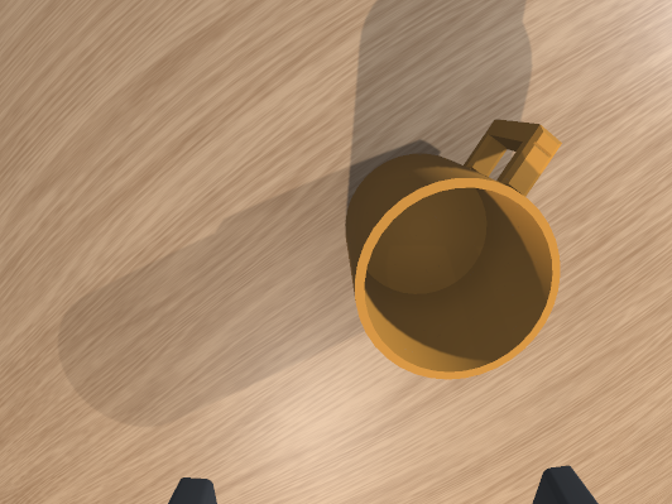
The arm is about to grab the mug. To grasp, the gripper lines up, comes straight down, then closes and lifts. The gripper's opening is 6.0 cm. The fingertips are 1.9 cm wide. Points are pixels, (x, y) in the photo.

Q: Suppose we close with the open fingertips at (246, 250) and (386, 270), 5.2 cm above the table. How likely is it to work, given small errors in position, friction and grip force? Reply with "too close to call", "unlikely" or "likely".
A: likely
